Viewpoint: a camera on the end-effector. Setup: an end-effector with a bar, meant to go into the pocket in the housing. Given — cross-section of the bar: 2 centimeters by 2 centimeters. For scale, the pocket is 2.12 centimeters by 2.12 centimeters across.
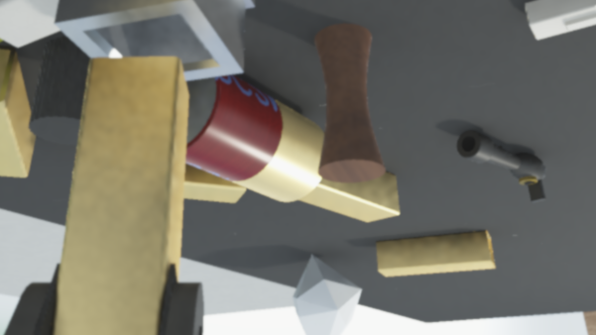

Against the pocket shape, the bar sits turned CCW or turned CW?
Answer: CW
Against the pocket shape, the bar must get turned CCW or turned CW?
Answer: CCW
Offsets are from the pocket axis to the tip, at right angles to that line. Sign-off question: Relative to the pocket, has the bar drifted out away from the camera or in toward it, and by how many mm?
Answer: Out away from the camera, 1 mm
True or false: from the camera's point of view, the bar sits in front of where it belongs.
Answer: False
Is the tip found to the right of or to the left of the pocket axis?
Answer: left
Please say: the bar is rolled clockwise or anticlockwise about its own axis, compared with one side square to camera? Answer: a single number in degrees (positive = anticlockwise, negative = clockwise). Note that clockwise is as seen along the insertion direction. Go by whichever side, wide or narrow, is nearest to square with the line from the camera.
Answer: 12.2
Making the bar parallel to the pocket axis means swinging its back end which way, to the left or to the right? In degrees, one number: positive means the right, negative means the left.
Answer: -1.0
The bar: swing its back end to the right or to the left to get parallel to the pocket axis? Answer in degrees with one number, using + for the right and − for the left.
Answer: -1.0
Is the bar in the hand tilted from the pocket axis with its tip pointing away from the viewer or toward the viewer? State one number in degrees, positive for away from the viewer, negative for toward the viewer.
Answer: 0.6
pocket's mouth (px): (154, 49)
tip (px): (141, 78)
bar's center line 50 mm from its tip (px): (120, 306)
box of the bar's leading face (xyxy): [88, 56, 189, 98]
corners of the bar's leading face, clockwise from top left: (88, 57), (180, 56), (189, 97), (108, 98)
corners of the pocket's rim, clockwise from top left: (91, 33), (177, 18), (212, 64), (135, 76)
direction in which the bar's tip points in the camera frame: [-0.01, -0.87, 0.49]
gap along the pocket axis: 7 mm
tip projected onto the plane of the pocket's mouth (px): (145, 51)
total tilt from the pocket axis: 1.2 degrees
